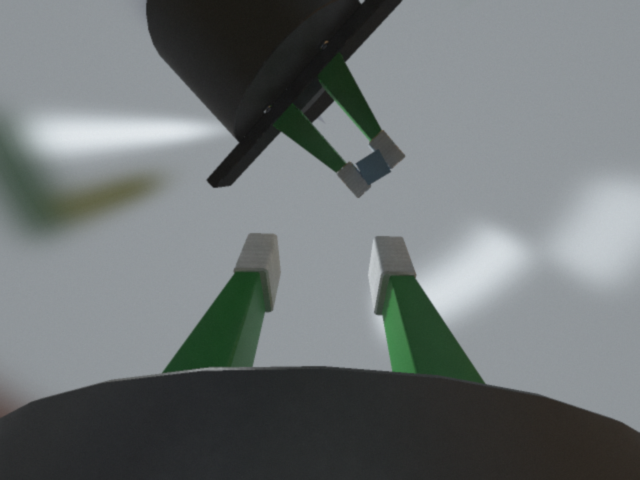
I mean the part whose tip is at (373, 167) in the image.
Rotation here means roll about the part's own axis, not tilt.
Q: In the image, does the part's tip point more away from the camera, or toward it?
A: toward
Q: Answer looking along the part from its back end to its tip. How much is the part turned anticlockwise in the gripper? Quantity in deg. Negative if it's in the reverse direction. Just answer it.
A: 11
